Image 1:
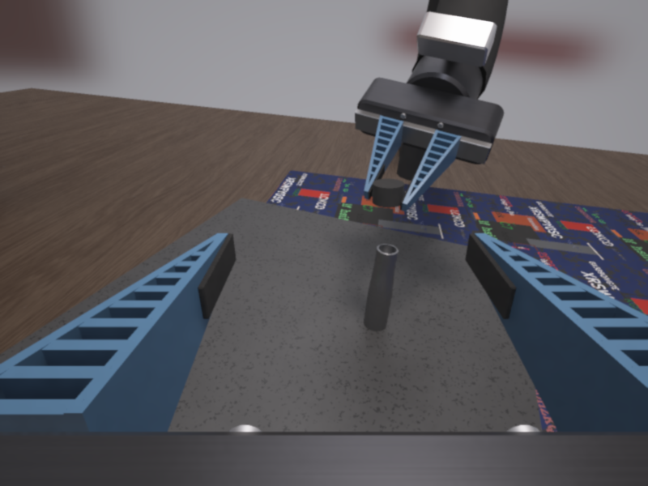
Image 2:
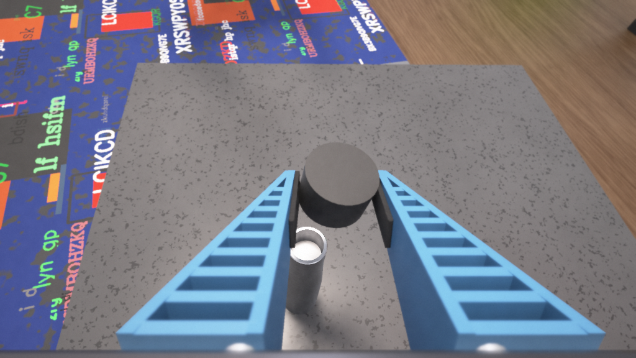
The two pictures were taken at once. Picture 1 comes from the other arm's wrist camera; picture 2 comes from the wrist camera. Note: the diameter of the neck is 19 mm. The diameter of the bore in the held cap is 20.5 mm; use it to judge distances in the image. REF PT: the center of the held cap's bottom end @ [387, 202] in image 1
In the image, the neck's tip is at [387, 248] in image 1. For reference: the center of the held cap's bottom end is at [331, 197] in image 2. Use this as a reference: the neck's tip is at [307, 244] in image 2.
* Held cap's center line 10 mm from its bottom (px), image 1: [388, 190]
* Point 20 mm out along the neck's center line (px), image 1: [391, 228]
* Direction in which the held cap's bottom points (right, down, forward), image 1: [0.02, 0.90, 0.44]
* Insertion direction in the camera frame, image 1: [-0.08, 0.88, 0.48]
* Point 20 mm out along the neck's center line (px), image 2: [310, 224]
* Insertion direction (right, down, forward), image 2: [-0.09, 0.56, 0.82]
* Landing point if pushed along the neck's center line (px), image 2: [321, 244]
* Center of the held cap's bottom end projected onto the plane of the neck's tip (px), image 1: [380, 247]
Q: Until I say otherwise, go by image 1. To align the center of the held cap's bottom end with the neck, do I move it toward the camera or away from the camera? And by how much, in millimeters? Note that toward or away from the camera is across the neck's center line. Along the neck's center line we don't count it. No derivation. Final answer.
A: 1.4 mm toward
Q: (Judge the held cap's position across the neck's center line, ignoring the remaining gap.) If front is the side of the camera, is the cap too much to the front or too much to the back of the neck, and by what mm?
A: Too much to the back, 1.4 mm.
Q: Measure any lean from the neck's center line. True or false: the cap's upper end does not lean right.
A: true
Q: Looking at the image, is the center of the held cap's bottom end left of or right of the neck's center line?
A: Left
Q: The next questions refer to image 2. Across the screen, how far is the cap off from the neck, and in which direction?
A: 6.4 mm to the right
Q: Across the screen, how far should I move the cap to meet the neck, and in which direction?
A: 6.4 mm to the left
